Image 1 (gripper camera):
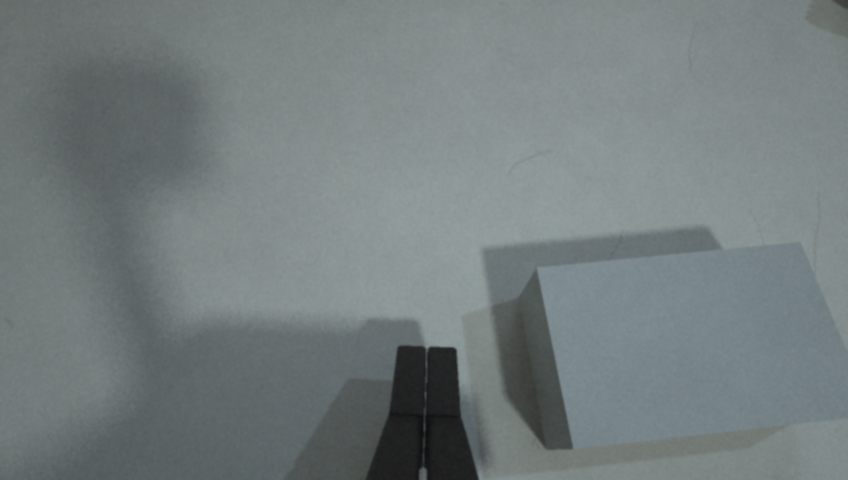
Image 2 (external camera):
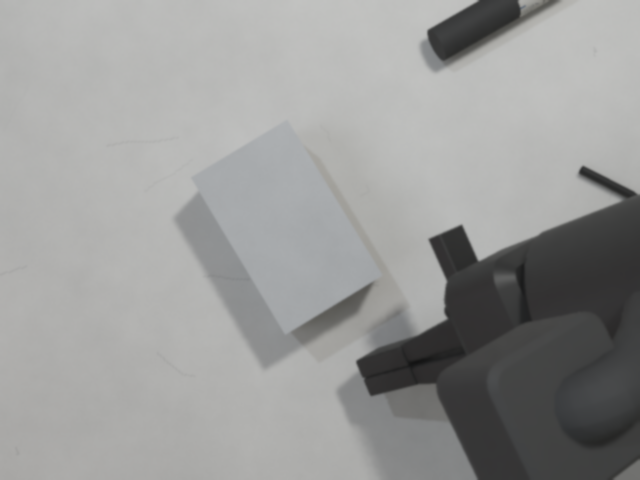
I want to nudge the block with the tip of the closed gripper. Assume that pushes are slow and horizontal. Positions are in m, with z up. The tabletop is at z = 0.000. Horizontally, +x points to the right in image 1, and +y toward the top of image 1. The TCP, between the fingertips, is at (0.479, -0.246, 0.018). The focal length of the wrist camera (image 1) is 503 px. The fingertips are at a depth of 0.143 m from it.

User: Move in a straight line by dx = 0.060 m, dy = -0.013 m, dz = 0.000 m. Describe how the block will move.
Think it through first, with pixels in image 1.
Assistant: The push goes from (426, 371) to (645, 419).
In image 1, it goes mostly right.
The center of mass is at (670, 347). Projected to the push's height, it's at (676, 345).
The push's line passes below the center of mass.
Pushing right, below the center of mass, turns it counterclockwise.
Answer: It slides, and turns counterclockwise by about 20° (seen from above).
